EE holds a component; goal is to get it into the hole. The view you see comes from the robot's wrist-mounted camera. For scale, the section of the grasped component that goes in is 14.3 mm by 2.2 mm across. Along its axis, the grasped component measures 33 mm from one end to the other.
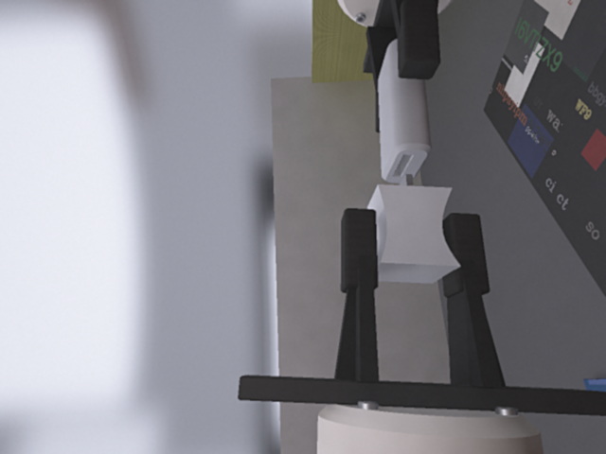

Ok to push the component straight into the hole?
Yes. It's lined up and straight, so slide it straight in.
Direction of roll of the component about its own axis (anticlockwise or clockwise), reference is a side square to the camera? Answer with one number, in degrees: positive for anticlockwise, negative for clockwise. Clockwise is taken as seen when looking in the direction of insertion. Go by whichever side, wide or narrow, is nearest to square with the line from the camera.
-17
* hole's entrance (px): (402,166)
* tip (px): (403,183)
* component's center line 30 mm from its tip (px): (408,266)
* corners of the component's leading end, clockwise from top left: (405,173), (412,174), (401,192), (395,191)
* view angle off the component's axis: 63°
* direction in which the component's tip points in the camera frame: [0.04, -0.94, 0.35]
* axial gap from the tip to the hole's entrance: 6.8 mm
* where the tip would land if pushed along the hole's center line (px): (402,166)
